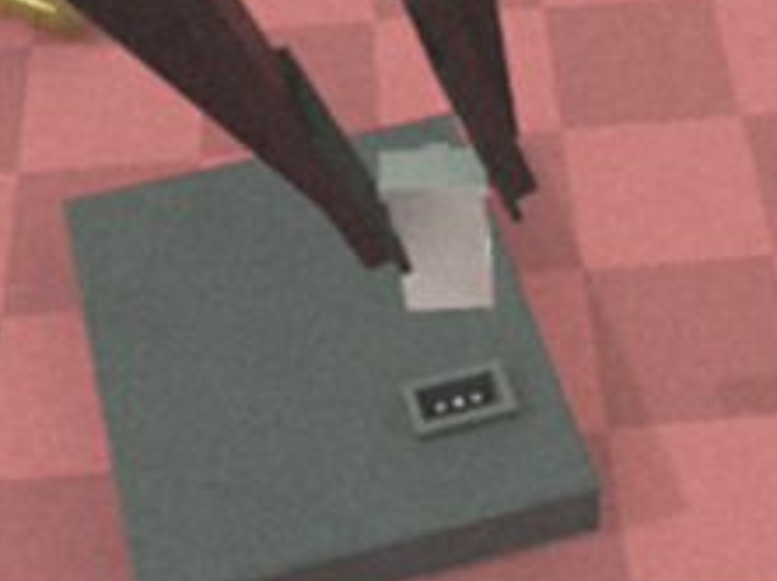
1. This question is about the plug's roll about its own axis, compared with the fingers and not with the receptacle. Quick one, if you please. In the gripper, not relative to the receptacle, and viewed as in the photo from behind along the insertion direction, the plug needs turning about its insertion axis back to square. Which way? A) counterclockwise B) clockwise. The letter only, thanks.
A
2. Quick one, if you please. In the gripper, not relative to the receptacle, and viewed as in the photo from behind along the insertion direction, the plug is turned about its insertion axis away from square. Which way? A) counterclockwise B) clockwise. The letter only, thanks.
B
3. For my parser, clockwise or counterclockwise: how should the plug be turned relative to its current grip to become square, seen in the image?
counterclockwise
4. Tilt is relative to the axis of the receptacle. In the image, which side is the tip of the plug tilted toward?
Right
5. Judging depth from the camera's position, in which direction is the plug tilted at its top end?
Toward the camera's position
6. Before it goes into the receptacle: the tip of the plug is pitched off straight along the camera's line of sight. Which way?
Away from the lens
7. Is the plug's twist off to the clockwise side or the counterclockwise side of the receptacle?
clockwise
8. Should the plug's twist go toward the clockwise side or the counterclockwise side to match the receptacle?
counterclockwise
